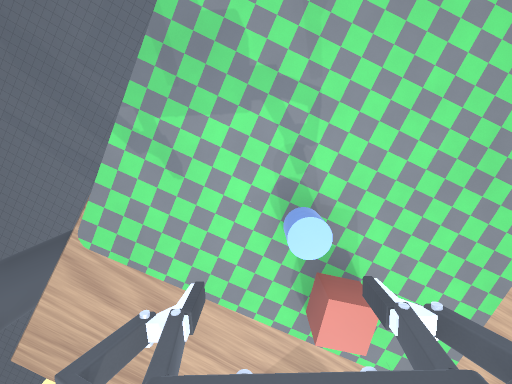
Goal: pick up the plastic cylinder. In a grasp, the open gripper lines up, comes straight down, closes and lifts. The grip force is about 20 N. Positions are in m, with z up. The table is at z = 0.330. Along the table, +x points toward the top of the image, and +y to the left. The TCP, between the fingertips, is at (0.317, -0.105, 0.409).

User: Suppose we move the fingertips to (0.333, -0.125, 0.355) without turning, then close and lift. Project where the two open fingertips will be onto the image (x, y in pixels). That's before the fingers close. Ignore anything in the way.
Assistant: (244, 234) and (361, 230)

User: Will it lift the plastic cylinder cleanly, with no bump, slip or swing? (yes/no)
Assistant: yes

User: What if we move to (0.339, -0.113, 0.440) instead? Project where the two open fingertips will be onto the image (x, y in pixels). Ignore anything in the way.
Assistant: (207, 285) and (412, 279)

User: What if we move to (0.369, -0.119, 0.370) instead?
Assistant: (234, 194) and (364, 189)

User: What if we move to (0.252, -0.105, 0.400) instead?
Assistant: (211, 370) and (349, 367)

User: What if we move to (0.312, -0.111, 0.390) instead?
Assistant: (219, 281) and (358, 277)
